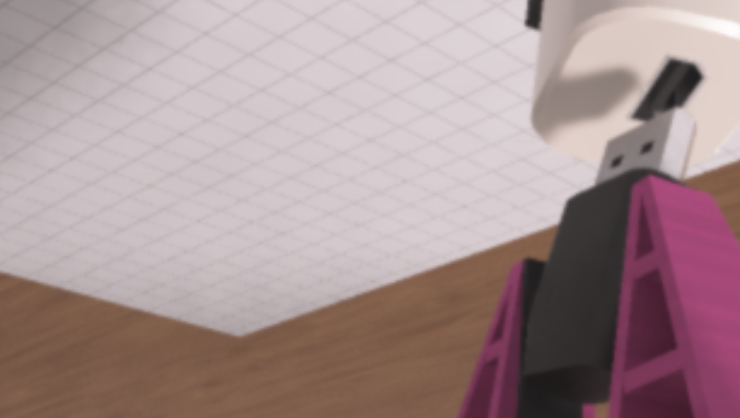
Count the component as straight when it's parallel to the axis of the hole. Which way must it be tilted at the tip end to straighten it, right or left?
left

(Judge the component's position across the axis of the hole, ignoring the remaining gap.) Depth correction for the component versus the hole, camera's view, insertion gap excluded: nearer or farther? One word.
farther

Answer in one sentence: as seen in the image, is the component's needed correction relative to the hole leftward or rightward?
Its needed correction is rightward.

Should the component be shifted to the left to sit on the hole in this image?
No

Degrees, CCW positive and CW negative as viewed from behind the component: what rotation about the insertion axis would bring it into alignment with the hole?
17°

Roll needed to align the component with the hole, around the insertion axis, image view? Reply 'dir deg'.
ccw 17

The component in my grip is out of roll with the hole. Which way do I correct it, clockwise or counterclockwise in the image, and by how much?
Counterclockwise, by 17°.
